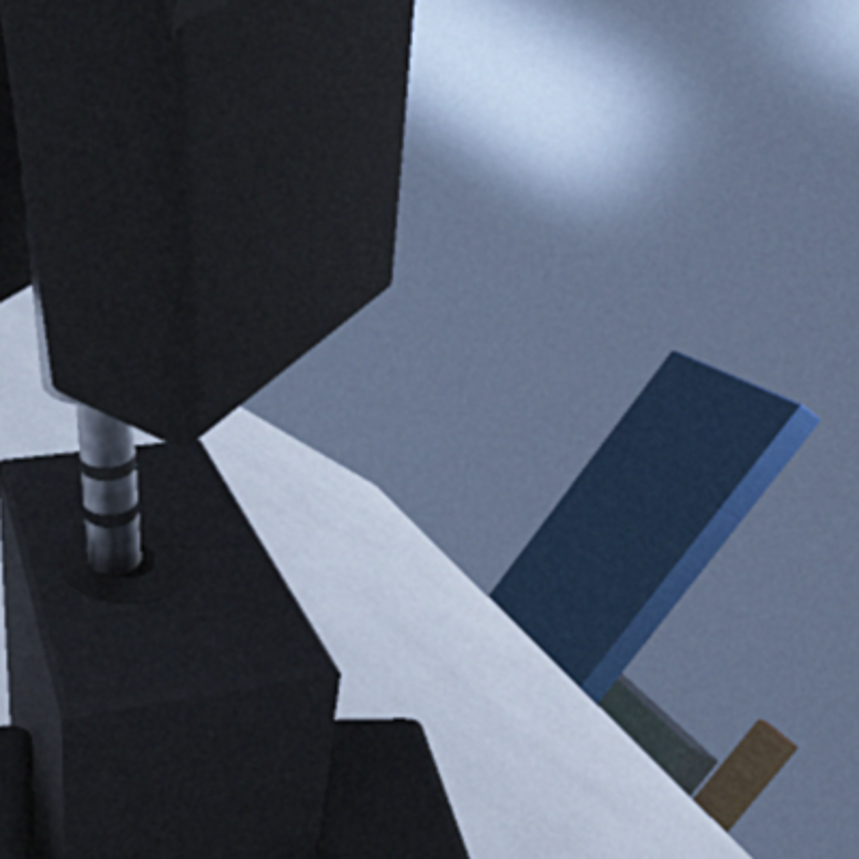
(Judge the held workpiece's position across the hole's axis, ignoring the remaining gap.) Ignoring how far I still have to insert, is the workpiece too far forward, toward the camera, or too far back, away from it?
It's too far forward.

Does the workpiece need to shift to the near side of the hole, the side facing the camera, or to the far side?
far

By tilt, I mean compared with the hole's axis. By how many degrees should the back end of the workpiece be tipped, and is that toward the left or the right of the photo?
4°, toward the right.

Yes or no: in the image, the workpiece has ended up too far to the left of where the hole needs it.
Yes

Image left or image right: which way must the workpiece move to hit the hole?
Image right

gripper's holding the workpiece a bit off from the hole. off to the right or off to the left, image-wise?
to the left
